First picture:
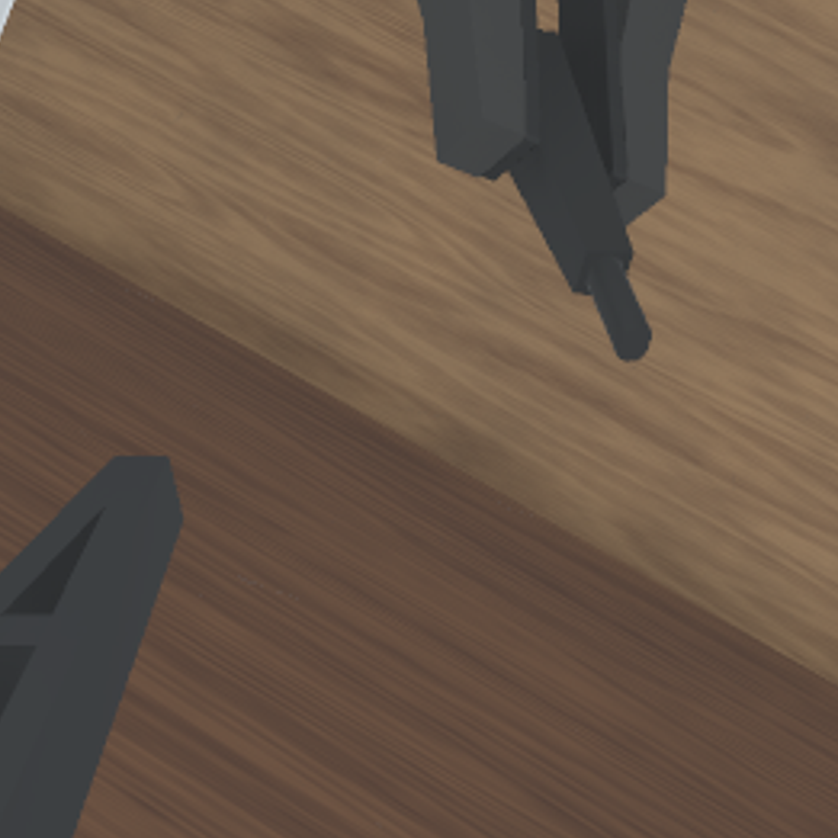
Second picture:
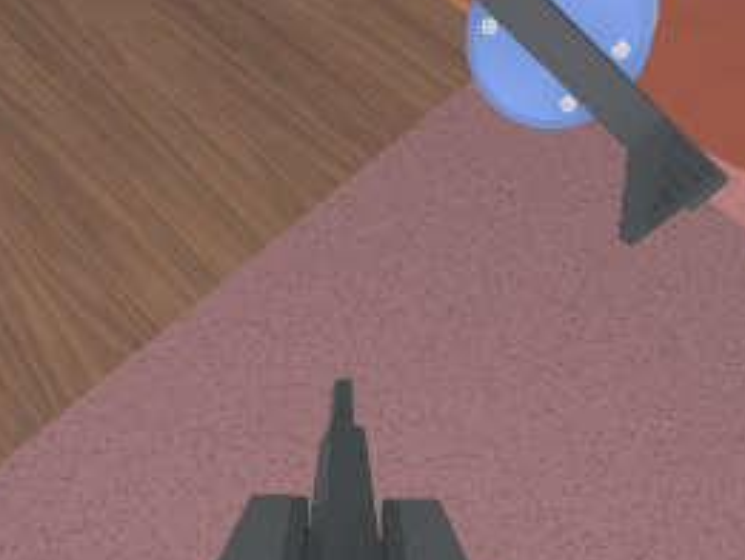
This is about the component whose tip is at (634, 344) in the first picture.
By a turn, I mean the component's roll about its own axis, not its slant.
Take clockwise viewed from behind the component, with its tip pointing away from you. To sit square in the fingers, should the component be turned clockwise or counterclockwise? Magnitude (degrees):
19.4° counterclockwise
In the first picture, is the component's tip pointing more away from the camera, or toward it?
toward
